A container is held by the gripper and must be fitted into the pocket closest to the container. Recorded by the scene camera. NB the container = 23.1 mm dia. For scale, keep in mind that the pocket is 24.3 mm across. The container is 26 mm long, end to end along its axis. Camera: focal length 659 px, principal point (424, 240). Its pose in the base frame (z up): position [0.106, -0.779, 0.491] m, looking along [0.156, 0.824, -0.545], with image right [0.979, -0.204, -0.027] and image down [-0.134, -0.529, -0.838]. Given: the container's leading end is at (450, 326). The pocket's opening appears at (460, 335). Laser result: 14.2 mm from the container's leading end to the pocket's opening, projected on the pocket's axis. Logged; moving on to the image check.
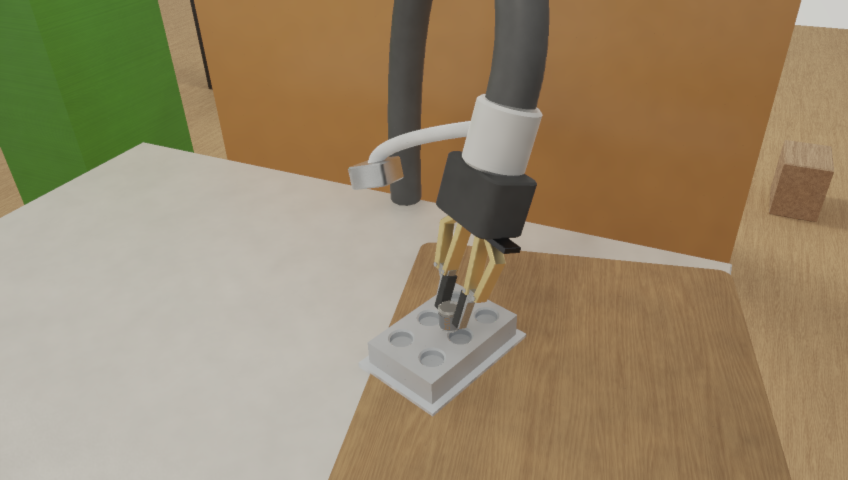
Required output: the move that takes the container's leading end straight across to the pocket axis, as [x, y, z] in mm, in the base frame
[10.5, 0.1, 0.0]
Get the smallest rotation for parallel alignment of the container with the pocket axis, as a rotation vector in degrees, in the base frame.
[1, 2, 0]
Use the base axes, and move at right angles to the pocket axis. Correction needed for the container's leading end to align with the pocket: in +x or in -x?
+x
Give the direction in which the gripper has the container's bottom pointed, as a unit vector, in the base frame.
[0.04, -0.02, -1.00]
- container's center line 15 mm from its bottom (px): (449, 315)
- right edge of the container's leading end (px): (459, 326)
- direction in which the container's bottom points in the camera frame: [0.07, 0.84, 0.53]
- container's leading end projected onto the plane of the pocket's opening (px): (450, 337)
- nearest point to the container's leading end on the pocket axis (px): (460, 324)
